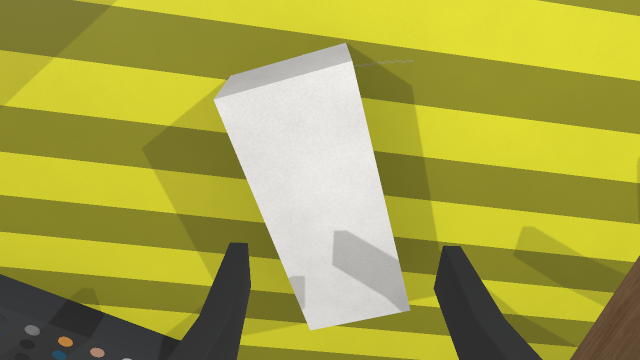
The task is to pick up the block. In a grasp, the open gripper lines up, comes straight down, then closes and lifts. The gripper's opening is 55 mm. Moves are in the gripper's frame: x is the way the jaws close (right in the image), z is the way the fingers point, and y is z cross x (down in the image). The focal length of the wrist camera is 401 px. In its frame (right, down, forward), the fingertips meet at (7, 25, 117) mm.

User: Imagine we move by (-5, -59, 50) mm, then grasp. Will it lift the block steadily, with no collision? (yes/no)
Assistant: no
